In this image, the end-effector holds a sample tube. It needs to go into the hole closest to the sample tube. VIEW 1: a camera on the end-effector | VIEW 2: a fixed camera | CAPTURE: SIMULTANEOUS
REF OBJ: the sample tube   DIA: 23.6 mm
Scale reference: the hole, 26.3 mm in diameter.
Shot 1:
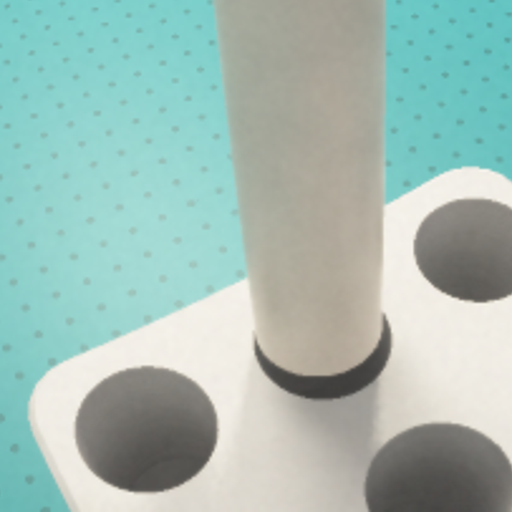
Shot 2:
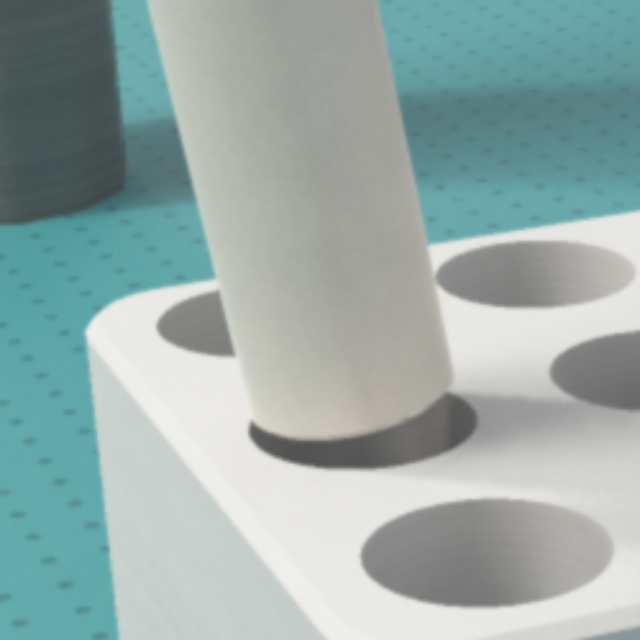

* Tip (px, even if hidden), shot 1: [318, 328]
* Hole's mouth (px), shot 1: [322, 339]
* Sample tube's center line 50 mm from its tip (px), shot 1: [307, 137]
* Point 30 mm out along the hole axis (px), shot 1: [322, 259]
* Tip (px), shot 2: [354, 400]
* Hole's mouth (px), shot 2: [363, 423]
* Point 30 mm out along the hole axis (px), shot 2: [348, 168]
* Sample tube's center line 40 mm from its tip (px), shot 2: [275, 57]
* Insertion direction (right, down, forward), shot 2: [0.02, 0.88, 0.48]
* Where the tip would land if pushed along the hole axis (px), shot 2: [355, 426]
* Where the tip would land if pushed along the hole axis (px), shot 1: [318, 336]
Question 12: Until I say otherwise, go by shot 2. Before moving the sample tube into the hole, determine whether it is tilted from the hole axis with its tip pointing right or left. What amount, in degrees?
Right, 8.9 degrees
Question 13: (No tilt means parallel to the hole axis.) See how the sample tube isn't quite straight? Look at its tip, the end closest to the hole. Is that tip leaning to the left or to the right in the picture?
Right
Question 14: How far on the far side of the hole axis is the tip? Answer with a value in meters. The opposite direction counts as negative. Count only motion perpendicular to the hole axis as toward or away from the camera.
-0.0006
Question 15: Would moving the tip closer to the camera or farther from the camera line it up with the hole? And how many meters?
Farther, 0.0006 m
